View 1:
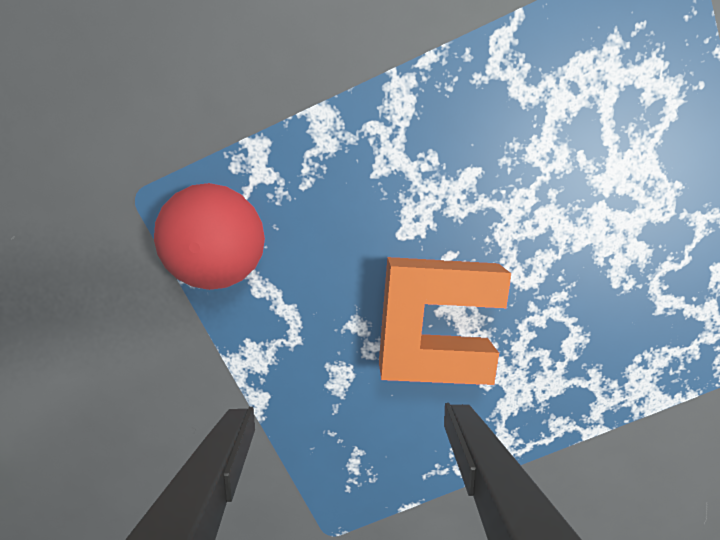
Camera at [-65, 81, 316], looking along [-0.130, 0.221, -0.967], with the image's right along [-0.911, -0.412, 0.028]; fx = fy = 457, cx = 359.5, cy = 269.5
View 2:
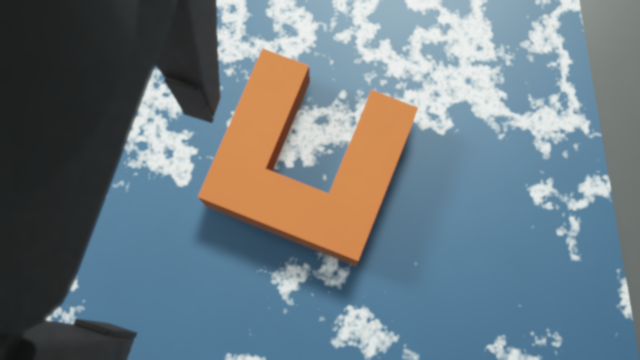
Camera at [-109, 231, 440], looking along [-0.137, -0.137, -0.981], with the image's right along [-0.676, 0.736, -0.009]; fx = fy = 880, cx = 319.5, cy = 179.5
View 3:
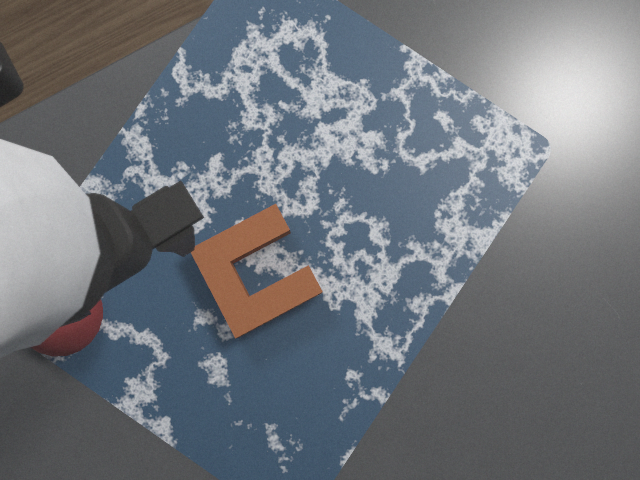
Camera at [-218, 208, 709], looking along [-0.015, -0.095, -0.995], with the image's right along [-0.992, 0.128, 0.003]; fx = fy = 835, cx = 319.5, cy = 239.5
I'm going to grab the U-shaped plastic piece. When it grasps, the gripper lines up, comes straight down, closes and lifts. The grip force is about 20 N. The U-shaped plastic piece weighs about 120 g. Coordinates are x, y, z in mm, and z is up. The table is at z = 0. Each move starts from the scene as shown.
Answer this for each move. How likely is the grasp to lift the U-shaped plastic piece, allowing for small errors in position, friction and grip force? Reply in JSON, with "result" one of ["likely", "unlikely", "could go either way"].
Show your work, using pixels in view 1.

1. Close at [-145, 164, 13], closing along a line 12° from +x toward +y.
Open fingertips: [354, 300] and [449, 319]
Their height above the table: 13 mm
Way in: clear.
The fingers overlap it by 14 mm from their tips.
Width at the pads: 25 mm
Once gripped, the pads press on it about 10° from head-on.
Weight: about 120 g
Center of mass: [434, 320], 25 mm horizontally from the middle of where it's gripped
The pads can hold that.
Answer: {"result": "likely"}

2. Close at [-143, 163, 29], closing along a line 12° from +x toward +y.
Open fingertips: [353, 306] and [453, 325]
Their height above the table: 29 mm
Way in: clear.
Between the pads: nothing. They close 2 mm short of it.
Answer: {"result": "unlikely"}

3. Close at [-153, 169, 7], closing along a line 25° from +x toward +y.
Open fingertips: [361, 318] and [456, 316]
Their height above the table: 7 mm
Way in: clear.
The fingers overlap it by 20 mm from their tips.
Width at the pads: 25 mm
Once gripped, the pads press on it head-on.
Weight: about 120 g
Center of mass: [434, 320], 25 mm horizontally from the middle of where it's gripped
The pads can hold that.
Answer: {"result": "likely"}
